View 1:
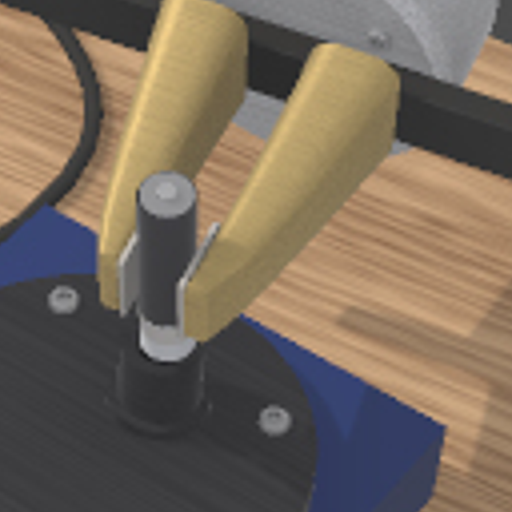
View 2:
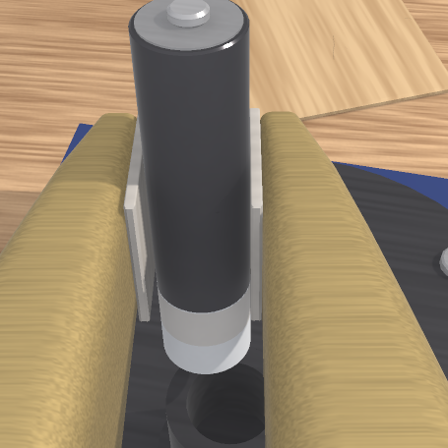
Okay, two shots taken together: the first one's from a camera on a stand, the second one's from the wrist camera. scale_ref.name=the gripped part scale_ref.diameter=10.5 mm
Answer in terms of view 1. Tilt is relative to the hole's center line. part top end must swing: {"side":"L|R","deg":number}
{"side":"R","deg":2}
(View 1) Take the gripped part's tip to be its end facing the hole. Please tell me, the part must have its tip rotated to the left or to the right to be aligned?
To the left.
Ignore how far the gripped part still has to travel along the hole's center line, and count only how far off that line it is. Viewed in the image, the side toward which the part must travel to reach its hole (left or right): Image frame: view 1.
Left
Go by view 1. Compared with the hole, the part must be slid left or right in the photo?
Left
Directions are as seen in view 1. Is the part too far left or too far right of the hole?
right
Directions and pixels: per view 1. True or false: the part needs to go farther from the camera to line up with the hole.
True
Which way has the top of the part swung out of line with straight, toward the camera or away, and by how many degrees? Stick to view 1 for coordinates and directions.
Toward the camera, 8°
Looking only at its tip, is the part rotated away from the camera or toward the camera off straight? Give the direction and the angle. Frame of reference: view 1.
Away from the camera, 8°
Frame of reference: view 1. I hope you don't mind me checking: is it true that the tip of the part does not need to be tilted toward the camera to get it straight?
No
